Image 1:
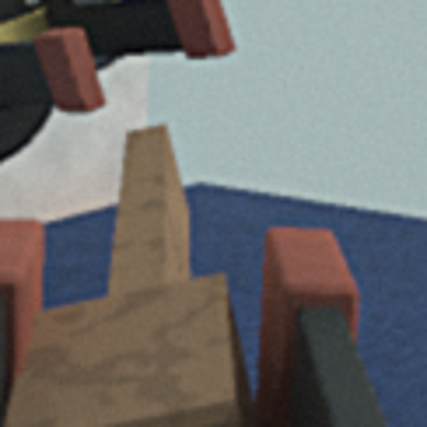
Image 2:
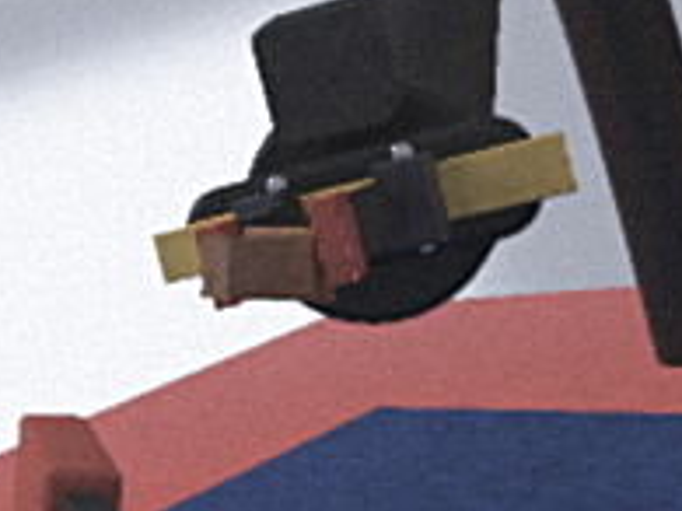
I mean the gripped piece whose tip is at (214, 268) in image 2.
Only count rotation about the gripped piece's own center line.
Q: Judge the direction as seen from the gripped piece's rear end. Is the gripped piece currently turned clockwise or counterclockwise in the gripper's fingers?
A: counterclockwise
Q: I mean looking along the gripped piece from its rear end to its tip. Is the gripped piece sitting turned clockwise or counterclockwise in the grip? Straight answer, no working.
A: counterclockwise
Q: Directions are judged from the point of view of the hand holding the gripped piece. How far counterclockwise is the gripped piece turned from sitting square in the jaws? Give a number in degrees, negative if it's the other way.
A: 15
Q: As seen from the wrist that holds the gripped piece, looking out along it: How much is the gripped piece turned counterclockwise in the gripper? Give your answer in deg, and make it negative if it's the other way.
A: 15
